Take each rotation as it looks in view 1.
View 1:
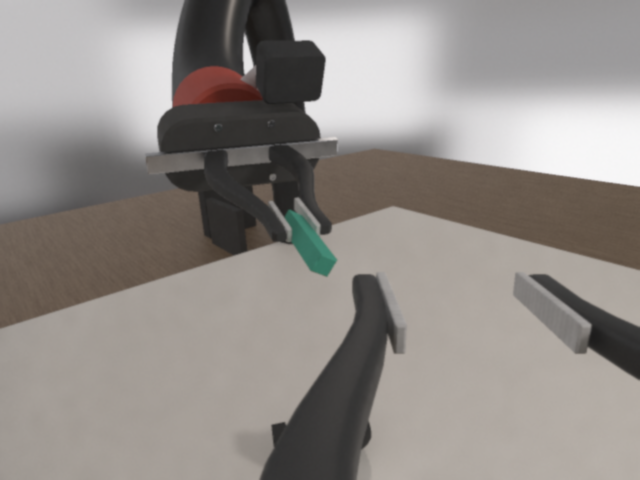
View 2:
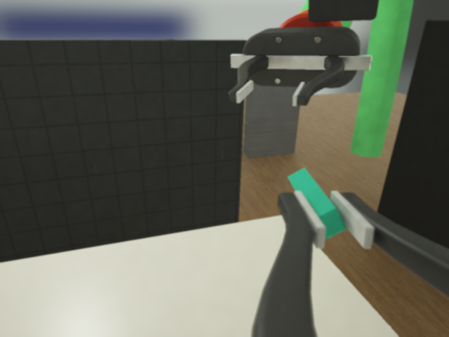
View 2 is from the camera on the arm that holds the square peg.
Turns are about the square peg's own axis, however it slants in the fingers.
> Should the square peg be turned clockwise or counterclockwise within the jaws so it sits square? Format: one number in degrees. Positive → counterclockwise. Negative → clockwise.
30.7

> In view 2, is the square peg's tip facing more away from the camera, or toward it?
away
